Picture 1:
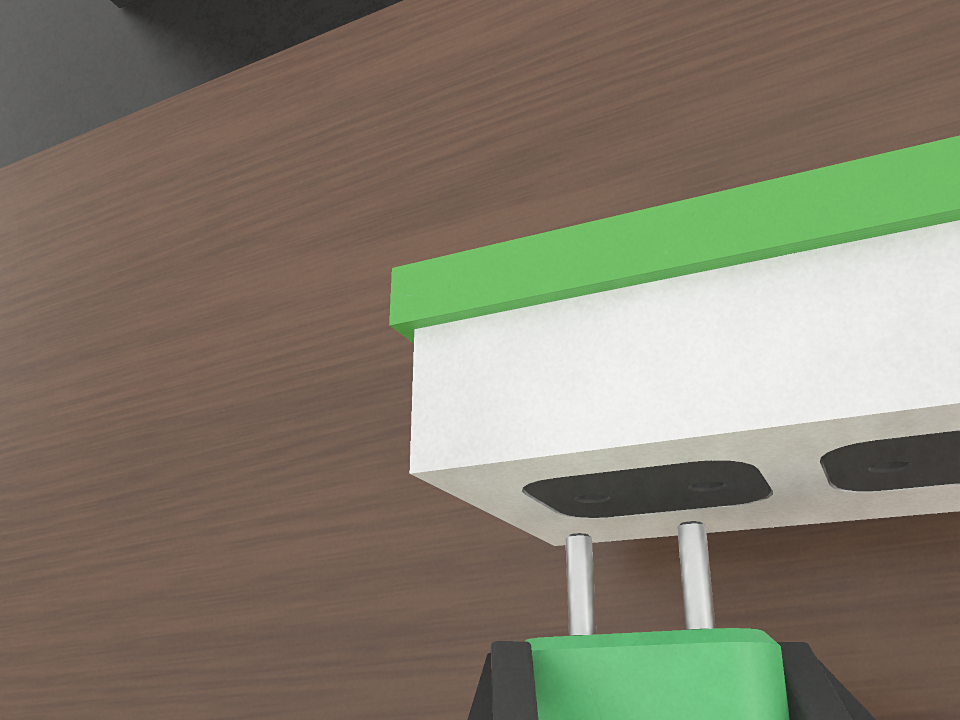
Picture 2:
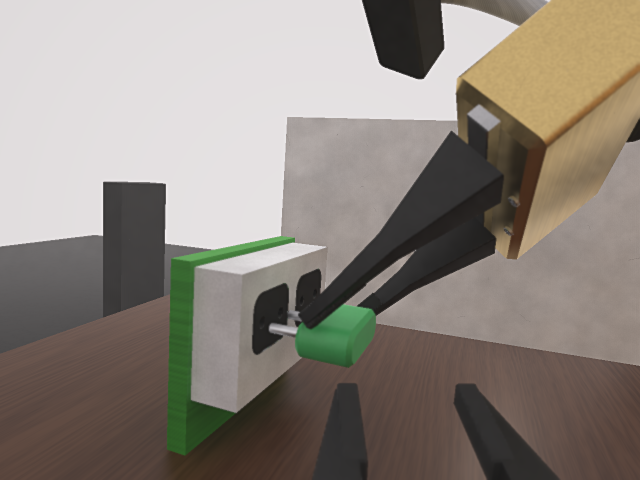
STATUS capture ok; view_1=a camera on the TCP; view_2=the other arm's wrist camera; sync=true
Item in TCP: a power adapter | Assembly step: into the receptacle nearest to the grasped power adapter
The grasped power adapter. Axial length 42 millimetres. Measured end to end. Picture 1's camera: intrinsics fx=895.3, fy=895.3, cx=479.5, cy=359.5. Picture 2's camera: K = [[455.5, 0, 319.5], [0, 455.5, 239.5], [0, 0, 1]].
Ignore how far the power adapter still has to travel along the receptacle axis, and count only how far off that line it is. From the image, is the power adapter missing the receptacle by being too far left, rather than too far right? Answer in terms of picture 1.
Yes
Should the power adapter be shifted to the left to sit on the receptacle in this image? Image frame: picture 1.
No
